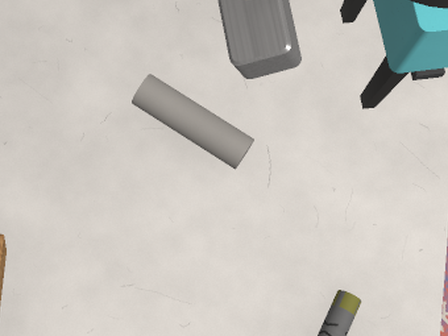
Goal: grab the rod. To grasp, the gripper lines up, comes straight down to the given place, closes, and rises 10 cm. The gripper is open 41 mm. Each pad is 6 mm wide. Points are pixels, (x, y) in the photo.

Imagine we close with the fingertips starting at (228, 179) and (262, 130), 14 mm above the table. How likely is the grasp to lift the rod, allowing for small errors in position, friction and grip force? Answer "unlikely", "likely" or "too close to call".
too close to call
